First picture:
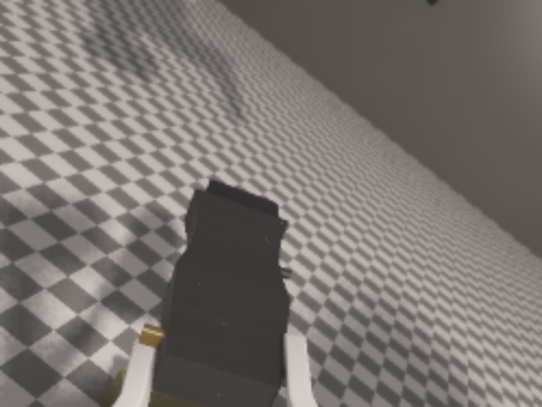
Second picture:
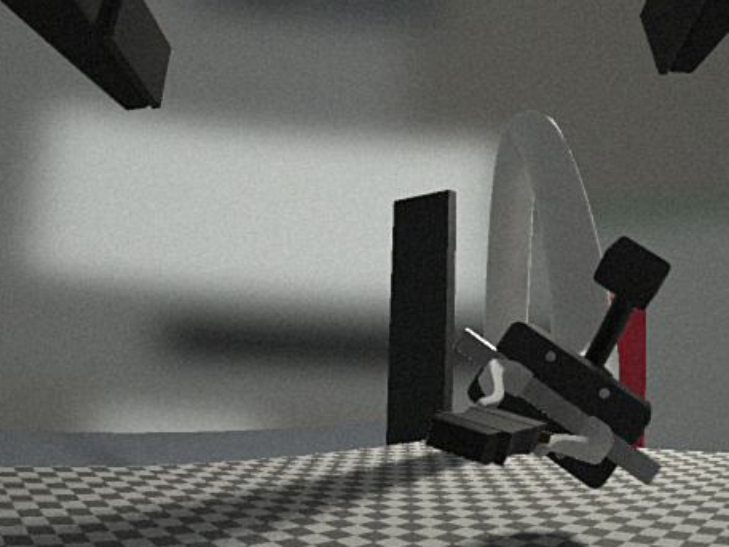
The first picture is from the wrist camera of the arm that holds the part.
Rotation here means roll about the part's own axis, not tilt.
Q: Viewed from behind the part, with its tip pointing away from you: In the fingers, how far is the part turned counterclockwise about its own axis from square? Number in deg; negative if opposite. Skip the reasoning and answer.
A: -20
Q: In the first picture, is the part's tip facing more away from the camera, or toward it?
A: away
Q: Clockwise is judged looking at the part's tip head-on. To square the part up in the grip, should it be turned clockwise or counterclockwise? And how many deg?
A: clockwise, 20°
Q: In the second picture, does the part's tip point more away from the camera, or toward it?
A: toward
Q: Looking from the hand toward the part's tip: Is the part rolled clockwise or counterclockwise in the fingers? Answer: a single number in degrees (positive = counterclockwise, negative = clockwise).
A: -20
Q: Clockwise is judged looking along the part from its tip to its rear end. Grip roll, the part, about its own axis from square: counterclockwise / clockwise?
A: counterclockwise
